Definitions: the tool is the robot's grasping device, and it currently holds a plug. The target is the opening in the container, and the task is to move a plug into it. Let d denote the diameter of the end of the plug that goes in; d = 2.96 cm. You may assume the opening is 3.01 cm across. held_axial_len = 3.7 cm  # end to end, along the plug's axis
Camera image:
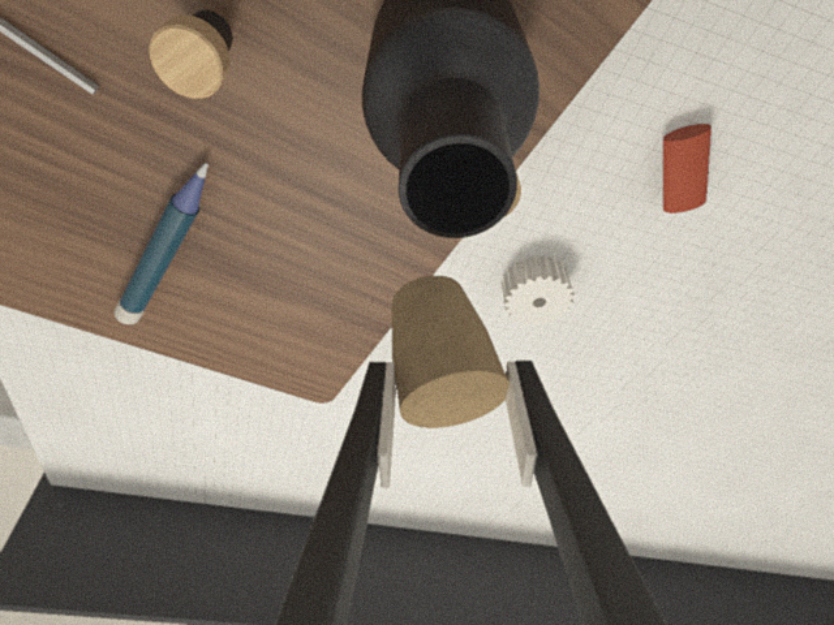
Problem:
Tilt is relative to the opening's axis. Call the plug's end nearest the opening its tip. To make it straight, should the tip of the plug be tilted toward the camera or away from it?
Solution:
The tip should be tilted 8° away from the camera.

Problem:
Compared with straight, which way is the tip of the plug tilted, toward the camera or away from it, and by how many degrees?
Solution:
Toward the camera, 8°

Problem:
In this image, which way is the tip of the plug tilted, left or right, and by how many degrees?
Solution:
Left, 11 degrees

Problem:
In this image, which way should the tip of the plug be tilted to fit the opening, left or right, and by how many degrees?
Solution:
Right, 11 degrees

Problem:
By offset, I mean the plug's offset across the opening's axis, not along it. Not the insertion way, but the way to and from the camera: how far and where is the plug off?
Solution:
31 mm too far from the camera

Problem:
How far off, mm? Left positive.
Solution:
10 mm

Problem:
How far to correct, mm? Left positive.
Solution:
-10 mm

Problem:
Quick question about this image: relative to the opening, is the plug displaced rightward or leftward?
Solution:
It's displaced leftward.
